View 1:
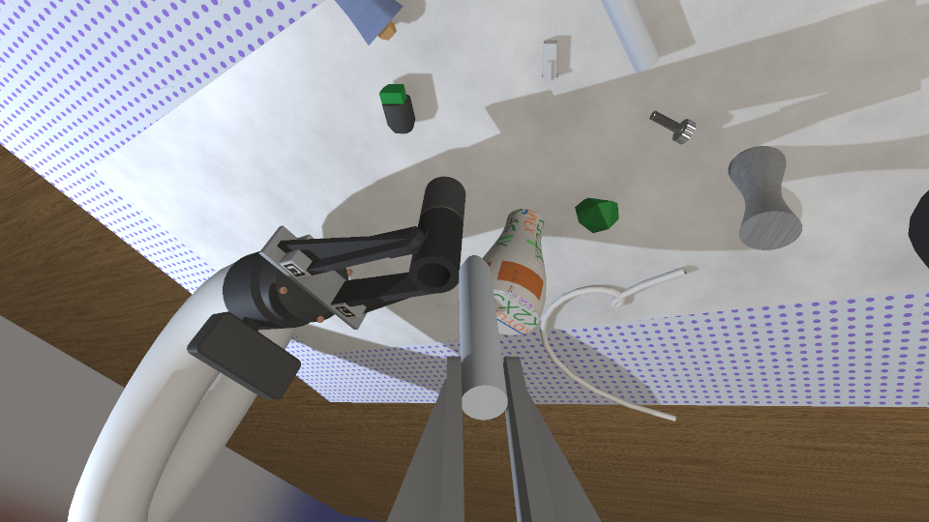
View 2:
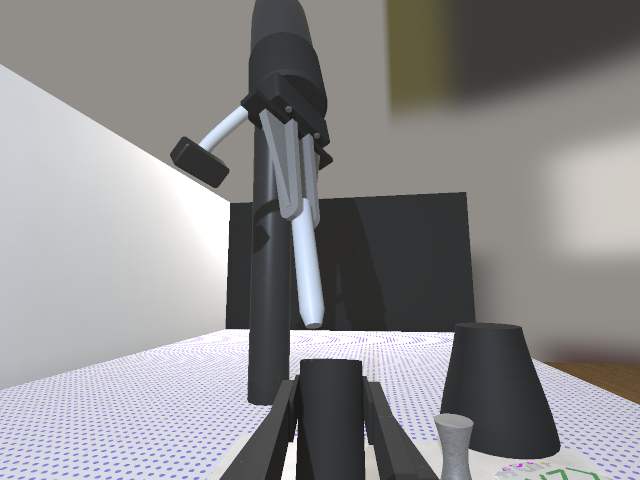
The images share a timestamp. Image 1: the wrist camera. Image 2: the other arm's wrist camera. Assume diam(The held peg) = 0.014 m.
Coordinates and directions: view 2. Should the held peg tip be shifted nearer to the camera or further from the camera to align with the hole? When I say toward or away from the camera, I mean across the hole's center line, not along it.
Nearer
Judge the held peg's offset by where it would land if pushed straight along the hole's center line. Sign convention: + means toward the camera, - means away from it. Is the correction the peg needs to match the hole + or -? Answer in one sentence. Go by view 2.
The correction is +.
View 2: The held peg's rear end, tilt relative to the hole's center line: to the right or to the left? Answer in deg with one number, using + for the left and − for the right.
7.9
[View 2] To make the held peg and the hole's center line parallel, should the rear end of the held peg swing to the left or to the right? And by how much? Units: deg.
Right, 7.9°
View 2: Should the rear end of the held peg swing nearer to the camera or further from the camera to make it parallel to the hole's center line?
Nearer
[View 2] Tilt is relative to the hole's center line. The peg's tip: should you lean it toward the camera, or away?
away
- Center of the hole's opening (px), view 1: (433, 275)
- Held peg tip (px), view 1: (474, 263)
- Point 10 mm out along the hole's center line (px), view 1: (432, 289)
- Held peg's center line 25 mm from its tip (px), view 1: (476, 293)
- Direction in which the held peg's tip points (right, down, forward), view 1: [-0.02, -0.48, 0.88]
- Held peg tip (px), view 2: (313, 325)
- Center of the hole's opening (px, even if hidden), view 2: (331, 360)
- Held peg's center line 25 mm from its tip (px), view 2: (309, 284)
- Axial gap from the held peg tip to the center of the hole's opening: 19 mm
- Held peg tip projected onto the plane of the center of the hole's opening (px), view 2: (312, 364)
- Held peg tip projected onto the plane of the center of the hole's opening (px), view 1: (475, 237)
